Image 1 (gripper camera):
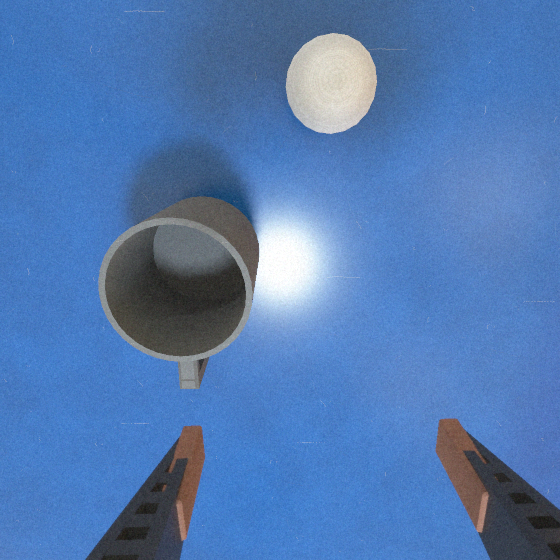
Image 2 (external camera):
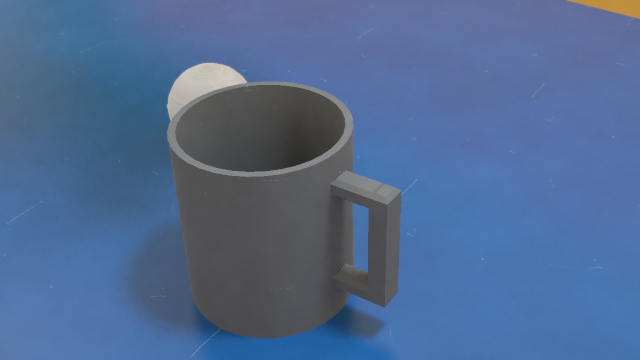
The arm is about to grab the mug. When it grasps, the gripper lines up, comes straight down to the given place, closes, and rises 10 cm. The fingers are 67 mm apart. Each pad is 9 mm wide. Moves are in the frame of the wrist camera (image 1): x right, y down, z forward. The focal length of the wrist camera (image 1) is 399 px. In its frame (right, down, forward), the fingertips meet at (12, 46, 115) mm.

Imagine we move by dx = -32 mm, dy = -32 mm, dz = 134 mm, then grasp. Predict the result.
It's held firmly, and lifts cleanly.

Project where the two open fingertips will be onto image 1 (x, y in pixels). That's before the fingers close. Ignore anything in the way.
(193, 302) and (301, 299)

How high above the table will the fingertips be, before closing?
63 mm
